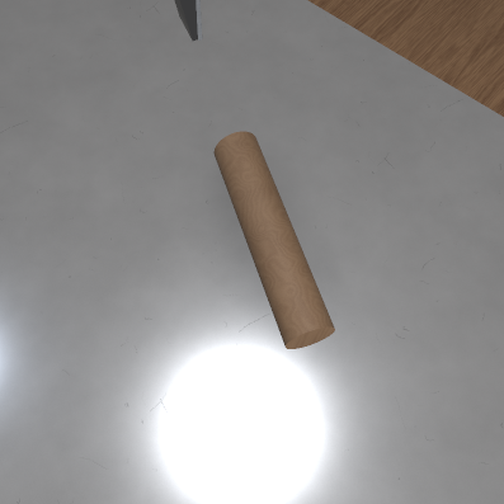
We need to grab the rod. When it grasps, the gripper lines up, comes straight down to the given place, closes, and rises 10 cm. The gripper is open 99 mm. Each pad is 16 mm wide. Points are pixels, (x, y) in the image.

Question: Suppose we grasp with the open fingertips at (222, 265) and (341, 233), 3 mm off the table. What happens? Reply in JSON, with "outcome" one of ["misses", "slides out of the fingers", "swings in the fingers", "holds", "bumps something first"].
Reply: {"outcome": "holds"}
